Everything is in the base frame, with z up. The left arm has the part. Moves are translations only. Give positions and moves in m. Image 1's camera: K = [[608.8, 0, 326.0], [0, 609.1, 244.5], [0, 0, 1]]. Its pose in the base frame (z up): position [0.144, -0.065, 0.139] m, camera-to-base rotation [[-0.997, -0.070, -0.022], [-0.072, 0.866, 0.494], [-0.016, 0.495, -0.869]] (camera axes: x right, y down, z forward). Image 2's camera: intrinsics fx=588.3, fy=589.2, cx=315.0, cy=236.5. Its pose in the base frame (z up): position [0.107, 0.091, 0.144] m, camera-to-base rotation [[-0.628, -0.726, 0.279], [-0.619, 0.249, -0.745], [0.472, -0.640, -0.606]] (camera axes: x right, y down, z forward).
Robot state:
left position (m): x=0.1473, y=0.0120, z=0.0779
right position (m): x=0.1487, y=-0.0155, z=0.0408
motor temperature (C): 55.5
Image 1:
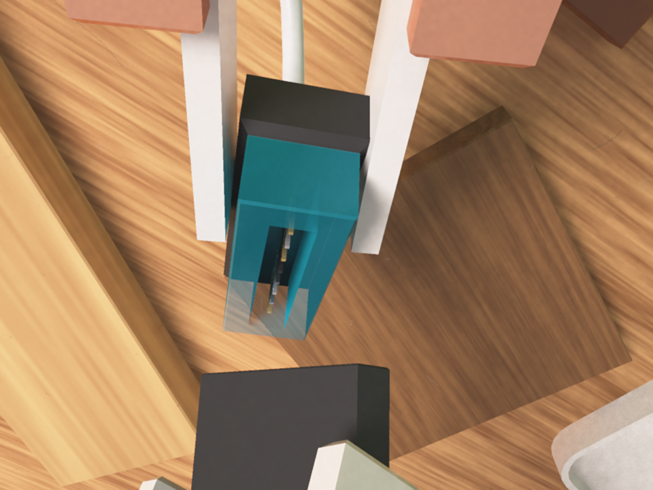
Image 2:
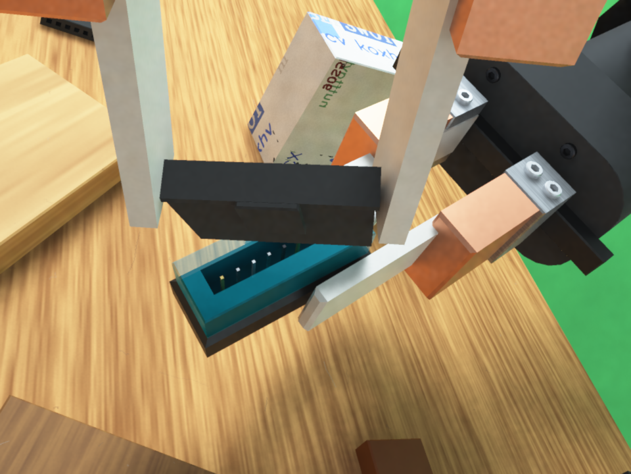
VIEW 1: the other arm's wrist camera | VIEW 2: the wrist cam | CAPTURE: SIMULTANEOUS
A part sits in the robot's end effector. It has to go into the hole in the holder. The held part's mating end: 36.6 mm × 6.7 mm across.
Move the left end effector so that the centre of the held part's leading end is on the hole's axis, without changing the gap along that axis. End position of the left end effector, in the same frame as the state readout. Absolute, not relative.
x=0.1498, y=0.0117, z=0.0780
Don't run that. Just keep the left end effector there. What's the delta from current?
x=0.0000, y=0.0000, z=0.0000
